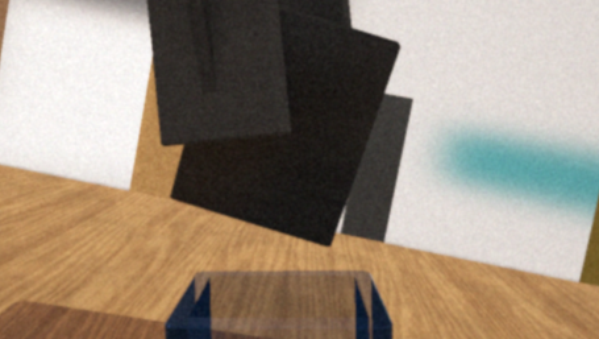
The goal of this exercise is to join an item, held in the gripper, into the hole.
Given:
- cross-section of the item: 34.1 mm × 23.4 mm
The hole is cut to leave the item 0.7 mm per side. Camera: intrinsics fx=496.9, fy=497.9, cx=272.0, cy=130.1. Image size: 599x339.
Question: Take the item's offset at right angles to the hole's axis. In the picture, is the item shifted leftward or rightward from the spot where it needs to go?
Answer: It's shifted leftward.
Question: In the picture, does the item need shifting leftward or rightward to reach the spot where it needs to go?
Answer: It needs shifting rightward.
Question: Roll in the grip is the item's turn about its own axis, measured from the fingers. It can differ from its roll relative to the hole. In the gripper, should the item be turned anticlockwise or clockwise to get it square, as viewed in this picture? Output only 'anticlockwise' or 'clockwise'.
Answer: clockwise
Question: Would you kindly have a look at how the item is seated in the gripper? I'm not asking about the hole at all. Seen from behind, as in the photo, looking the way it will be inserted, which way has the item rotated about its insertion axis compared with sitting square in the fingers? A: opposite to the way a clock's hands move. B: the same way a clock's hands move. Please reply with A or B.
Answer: A
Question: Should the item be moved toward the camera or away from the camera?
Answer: toward the camera
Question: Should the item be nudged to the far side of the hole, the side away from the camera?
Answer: No
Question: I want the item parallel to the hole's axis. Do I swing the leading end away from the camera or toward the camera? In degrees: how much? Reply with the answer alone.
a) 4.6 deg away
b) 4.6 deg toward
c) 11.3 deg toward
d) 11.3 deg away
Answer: c
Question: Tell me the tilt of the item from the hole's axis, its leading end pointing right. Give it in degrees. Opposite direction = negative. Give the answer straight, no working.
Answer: -17.5
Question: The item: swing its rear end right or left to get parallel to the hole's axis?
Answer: left
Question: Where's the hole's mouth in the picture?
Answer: (280, 294)
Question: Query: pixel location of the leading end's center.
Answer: (255, 204)
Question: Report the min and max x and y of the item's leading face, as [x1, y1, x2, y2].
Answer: [173, 169, 326, 247]
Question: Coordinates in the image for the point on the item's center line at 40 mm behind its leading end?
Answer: (308, 30)
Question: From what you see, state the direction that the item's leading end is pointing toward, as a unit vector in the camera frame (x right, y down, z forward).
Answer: [-0.28, 0.93, 0.22]
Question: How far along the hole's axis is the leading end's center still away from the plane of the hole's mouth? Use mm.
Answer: 19.5 mm
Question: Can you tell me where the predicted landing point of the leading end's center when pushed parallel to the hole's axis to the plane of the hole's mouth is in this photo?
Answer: (257, 289)
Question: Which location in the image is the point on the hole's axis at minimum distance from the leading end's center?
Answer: (278, 206)
